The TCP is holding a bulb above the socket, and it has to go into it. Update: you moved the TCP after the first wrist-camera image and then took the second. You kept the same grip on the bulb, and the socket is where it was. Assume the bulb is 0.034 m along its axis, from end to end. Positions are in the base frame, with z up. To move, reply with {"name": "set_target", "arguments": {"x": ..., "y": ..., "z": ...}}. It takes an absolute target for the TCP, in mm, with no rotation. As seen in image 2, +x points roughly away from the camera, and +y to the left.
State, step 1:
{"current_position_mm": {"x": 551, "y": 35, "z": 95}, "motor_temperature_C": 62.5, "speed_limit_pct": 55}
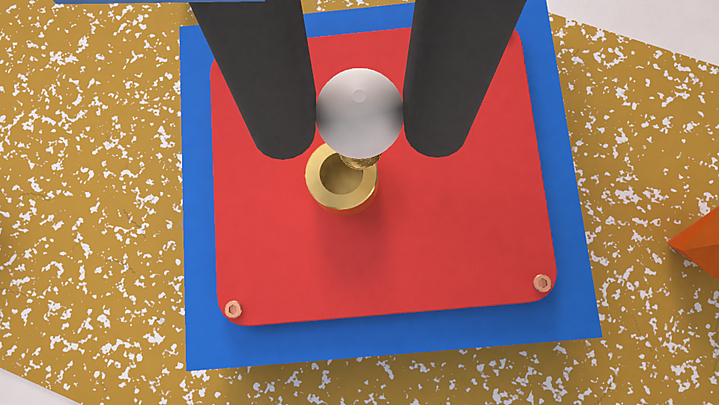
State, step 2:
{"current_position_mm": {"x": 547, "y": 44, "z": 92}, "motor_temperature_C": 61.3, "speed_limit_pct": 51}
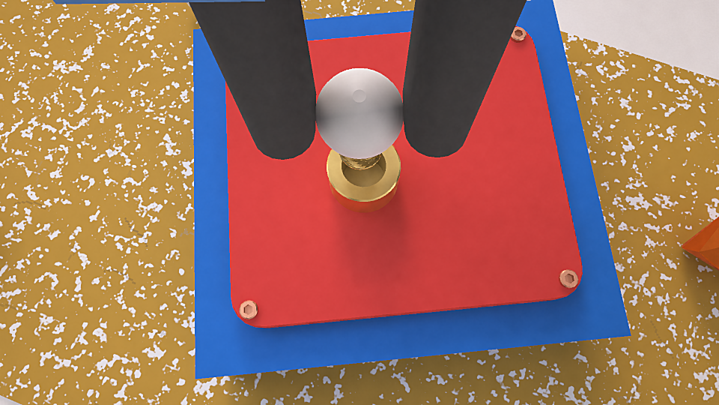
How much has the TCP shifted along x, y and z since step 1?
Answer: {"x": -4, "y": 9, "z": -3}
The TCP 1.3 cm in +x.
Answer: {"name": "set_target", "arguments": {"x": 560, "y": 44, "z": 92}}
